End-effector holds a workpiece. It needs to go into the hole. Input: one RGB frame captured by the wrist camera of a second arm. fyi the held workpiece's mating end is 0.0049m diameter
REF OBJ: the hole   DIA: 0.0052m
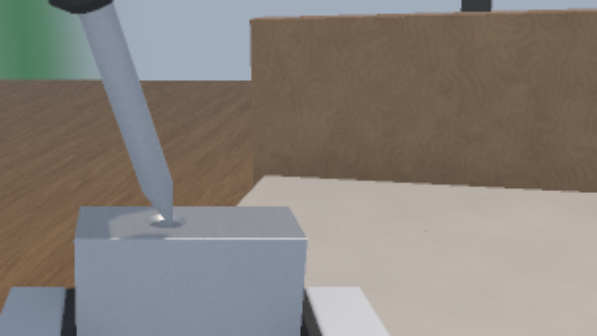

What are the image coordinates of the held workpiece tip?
(170, 223)

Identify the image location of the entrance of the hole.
(166, 221)

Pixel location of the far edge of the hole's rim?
(166, 215)

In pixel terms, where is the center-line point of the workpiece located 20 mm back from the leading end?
(132, 115)

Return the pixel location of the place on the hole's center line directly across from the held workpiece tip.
(166, 210)

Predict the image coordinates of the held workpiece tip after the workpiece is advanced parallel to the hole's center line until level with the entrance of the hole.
(170, 234)

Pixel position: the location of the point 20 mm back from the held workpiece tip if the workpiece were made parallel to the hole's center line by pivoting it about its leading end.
(172, 96)

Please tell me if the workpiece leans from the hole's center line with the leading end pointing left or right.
Right

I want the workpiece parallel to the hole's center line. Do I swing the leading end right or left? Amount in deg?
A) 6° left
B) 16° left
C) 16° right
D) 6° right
B

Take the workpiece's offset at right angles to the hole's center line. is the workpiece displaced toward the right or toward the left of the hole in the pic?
toward the right

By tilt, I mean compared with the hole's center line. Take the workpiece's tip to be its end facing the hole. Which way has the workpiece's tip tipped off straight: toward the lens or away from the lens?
Away from the lens, by 17°.

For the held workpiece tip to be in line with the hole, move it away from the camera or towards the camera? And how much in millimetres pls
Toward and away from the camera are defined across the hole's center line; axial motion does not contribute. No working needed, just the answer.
6.3 mm away

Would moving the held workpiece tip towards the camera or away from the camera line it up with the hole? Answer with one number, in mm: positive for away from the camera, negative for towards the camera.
6.3
